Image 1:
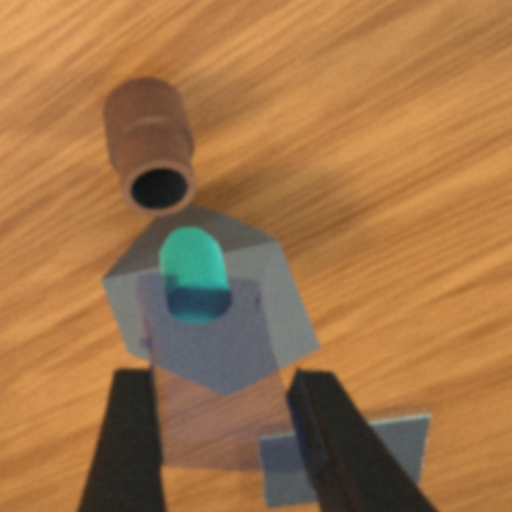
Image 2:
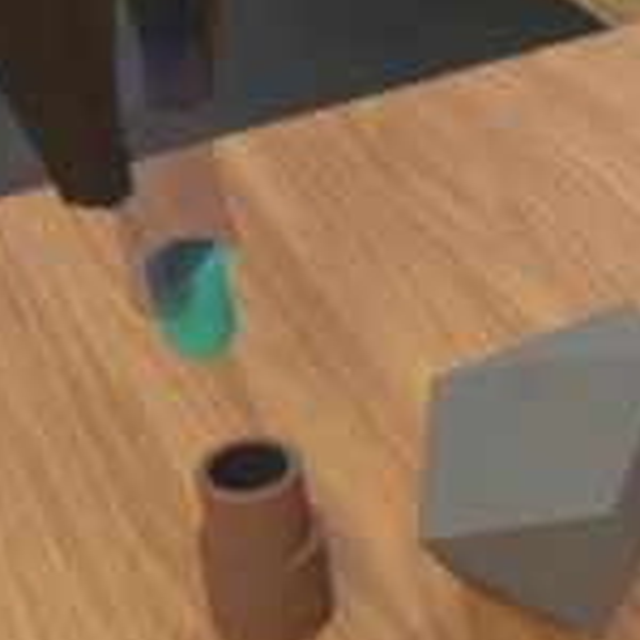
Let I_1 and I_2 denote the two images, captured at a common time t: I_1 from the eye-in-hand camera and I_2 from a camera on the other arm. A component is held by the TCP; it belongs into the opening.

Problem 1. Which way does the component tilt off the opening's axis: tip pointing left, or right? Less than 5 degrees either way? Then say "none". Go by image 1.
none
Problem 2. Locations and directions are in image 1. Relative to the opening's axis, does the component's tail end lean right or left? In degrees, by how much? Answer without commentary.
left, 1 degree
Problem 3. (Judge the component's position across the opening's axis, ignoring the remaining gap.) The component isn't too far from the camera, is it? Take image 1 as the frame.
No, it isn't.
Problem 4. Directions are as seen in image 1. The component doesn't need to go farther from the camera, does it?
Yes, it does.
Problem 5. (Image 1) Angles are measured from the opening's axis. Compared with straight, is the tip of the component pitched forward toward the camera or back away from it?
The tip is pitched back away from the camera.
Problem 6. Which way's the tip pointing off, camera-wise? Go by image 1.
Away from the camera.
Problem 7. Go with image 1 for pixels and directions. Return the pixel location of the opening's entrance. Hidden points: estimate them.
(159, 189)
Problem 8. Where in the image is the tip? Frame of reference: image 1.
(186, 242)
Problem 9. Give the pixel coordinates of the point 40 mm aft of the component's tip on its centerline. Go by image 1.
(223, 412)
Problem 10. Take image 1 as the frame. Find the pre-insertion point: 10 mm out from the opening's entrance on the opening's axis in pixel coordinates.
(165, 218)
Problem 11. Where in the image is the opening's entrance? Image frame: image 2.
(248, 466)
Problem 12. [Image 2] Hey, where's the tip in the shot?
(203, 345)
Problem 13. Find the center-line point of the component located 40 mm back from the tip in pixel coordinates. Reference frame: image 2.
(150, 122)
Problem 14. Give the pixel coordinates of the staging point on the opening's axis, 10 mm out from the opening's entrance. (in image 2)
(239, 418)
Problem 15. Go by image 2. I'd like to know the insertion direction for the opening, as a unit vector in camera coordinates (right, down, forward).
[0.11, 0.79, 0.60]
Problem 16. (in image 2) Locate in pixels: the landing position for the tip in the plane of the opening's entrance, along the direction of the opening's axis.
(224, 455)
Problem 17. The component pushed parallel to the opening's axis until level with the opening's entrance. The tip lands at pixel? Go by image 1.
(171, 172)
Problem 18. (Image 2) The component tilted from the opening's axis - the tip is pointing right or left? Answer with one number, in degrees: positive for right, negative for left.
2
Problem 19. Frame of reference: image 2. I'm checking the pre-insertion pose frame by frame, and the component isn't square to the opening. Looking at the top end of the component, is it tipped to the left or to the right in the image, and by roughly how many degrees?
To the left, about 2°
